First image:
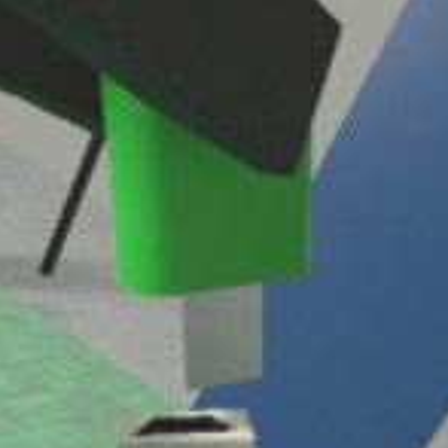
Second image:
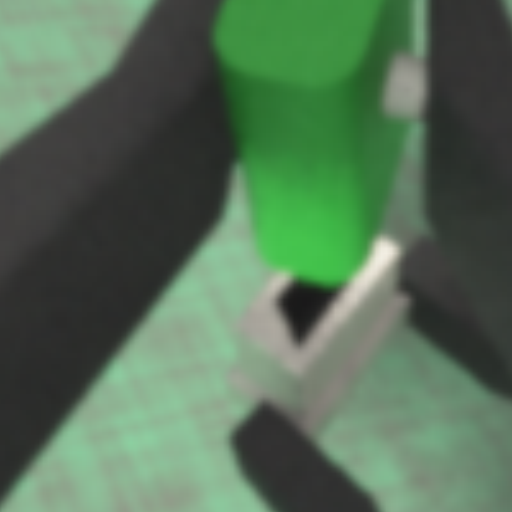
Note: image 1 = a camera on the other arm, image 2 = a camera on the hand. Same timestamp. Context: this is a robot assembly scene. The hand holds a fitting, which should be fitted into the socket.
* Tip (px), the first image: (218, 379)
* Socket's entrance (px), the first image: (184, 424)
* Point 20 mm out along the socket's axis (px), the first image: (180, 285)
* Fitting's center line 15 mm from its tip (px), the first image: (215, 270)
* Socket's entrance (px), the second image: (317, 285)
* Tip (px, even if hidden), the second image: (342, 228)
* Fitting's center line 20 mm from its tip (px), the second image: (335, 143)
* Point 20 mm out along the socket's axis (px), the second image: (314, 208)
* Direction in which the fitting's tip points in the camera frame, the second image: [-0.01, 0.55, 0.84]
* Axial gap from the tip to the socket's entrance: 6.6 mm
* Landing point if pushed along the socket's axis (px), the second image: (341, 252)
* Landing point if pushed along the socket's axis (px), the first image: (219, 422)

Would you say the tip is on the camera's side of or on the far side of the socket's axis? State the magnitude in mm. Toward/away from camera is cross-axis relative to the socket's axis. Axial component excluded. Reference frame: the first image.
0.5 mm to the far side

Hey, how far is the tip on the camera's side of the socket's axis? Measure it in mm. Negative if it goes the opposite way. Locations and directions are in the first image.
-0.5

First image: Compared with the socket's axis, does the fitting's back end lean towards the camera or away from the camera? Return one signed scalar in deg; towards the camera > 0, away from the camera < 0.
-2

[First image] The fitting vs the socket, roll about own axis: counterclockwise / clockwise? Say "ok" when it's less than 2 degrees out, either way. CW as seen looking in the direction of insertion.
Counterclockwise

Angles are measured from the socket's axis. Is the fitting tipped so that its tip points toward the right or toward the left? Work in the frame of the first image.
Its tip points toward the right.
